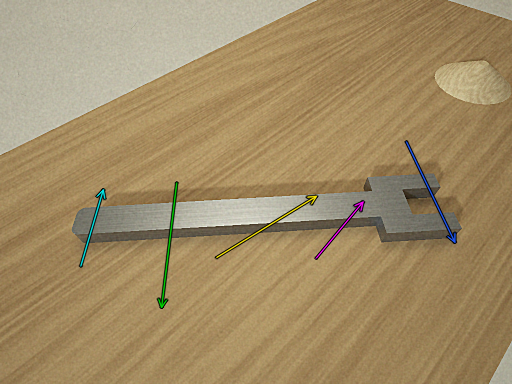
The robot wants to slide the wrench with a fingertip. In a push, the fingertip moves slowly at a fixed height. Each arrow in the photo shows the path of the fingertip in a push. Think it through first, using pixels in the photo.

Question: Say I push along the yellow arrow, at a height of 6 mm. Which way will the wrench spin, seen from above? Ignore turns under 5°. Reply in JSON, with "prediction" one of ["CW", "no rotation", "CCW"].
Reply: Center of mass: [279, 213]
Path: [216, 257] to [316, 196]
Looking along the push, its line passes 3 mm right of the center of mass.
That leaves almost no lever to turn it.
Answer: {"prediction": "no rotation"}
